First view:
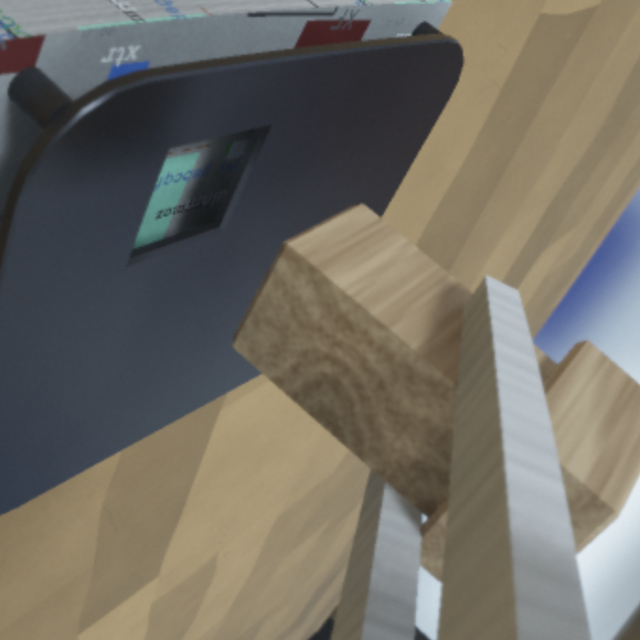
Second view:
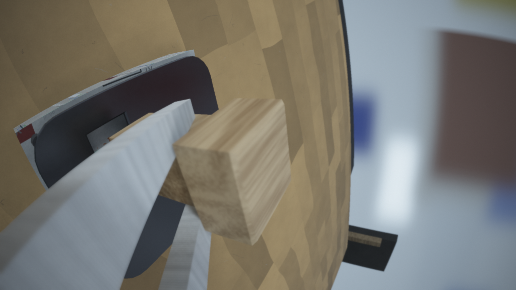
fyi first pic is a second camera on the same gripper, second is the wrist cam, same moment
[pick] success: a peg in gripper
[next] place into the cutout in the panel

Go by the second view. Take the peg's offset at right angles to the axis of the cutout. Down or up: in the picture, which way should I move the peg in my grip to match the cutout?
down

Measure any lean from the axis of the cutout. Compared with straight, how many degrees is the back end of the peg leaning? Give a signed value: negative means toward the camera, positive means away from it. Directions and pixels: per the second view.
+5°

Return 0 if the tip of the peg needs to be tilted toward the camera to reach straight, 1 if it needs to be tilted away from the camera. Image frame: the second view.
1

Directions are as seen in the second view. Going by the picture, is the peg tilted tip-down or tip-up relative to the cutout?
tip-down

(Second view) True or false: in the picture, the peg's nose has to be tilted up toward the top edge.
True
